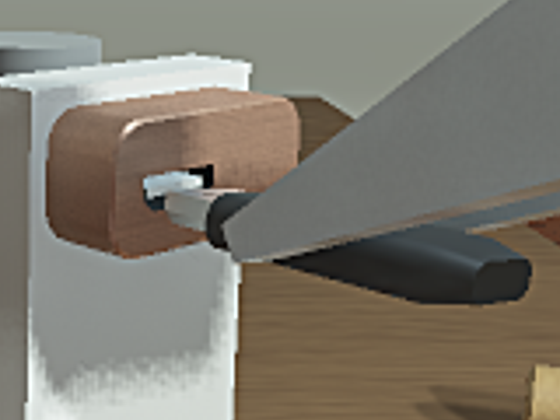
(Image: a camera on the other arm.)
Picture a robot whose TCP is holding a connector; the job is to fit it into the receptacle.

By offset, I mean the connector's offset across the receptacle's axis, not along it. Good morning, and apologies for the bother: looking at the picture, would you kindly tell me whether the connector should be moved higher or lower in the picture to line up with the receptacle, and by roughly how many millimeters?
Higher, by 1.7 mm

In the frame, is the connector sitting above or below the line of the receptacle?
Below

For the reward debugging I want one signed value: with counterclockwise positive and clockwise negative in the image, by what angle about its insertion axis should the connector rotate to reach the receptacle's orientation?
8°

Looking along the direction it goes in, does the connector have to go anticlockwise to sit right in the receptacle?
Yes
